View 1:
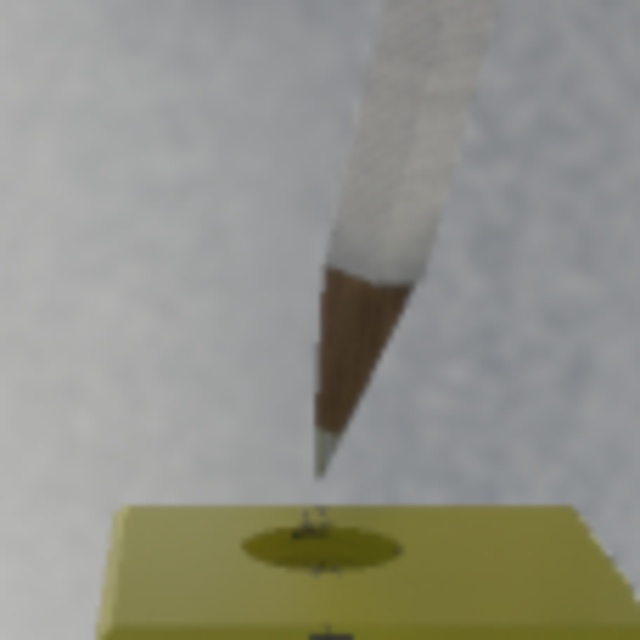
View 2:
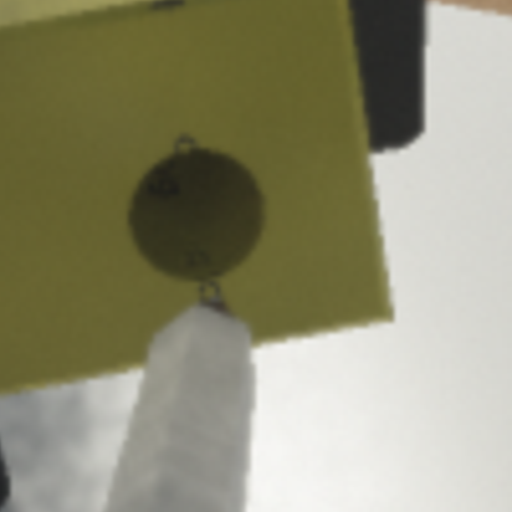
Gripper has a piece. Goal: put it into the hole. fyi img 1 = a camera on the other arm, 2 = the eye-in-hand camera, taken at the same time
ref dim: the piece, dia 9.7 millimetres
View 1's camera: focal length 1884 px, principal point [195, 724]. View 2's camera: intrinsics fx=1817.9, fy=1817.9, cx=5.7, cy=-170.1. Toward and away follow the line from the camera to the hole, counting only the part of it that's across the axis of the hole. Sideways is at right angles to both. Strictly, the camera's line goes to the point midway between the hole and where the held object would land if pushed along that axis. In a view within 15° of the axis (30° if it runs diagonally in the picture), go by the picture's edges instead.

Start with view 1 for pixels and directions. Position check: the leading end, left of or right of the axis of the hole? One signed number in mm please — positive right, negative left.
-1
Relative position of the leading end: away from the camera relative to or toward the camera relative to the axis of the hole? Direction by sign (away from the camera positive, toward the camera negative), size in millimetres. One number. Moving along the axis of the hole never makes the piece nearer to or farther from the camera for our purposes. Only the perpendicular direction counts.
7
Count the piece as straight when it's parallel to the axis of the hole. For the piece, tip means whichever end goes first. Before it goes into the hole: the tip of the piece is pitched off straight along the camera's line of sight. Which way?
Away from the lens
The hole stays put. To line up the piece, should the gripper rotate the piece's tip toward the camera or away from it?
Rotate the tip 8.5° toward the camera.
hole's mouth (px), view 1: [321, 547]
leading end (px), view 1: [316, 477]
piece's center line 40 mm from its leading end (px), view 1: [435, 19]
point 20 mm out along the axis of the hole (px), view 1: [327, 315]
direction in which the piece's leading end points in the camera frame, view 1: [-0.20, 0.84, 0.51]
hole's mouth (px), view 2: [196, 215]
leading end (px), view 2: [216, 300]
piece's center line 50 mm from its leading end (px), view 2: [183, 478]
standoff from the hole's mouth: 4 mm
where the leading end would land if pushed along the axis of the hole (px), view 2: [208, 283]
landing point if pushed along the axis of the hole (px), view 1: [315, 524]
